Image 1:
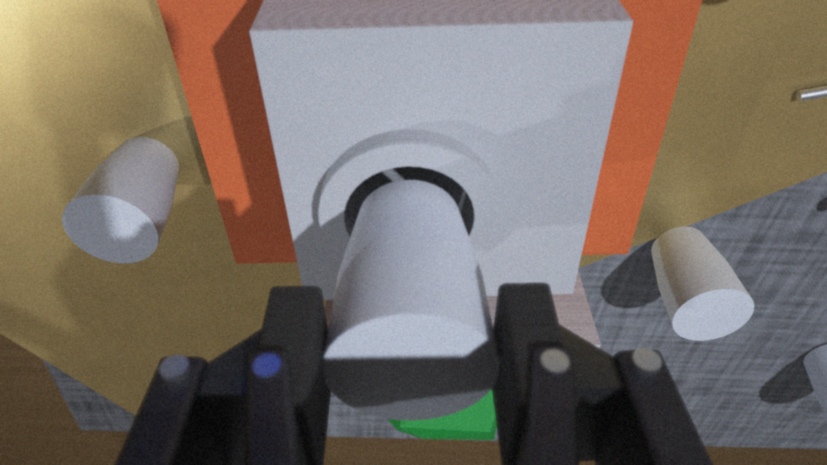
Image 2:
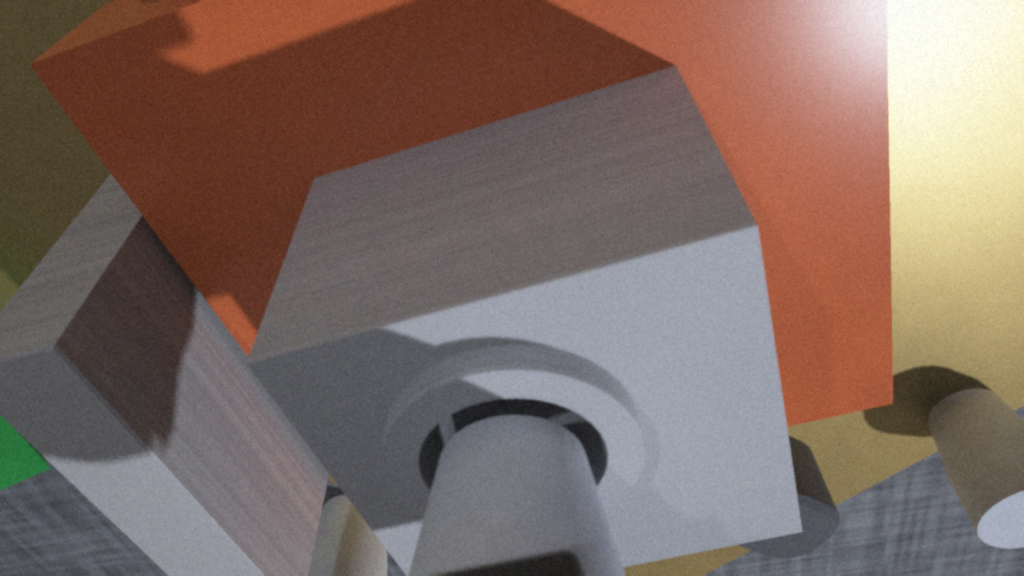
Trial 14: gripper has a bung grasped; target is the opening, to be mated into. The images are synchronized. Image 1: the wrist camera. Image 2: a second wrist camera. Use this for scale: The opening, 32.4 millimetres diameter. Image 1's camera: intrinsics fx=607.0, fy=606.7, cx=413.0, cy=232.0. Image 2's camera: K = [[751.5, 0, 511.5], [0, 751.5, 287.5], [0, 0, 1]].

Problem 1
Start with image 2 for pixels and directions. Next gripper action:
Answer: It's lined up and straight, so guide it straight in.

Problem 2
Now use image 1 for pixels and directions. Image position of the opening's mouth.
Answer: (409, 219)

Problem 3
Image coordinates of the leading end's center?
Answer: (409, 220)

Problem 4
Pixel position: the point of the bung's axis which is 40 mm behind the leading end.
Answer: (411, 350)

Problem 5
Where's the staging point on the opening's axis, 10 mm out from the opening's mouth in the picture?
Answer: (409, 247)

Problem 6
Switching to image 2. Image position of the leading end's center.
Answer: (512, 465)

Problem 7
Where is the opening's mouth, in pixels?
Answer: (513, 464)

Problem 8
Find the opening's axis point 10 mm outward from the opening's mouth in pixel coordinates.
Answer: (515, 514)

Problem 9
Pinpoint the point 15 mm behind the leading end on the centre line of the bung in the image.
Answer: (515, 542)

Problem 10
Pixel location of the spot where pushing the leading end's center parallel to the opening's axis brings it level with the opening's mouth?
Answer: (512, 464)

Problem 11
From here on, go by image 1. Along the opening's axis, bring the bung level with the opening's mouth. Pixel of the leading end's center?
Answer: (409, 220)

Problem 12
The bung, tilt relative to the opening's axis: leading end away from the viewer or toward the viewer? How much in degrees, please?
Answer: 0 degrees

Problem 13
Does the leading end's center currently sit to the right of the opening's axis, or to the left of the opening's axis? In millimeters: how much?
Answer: 0.0 mm
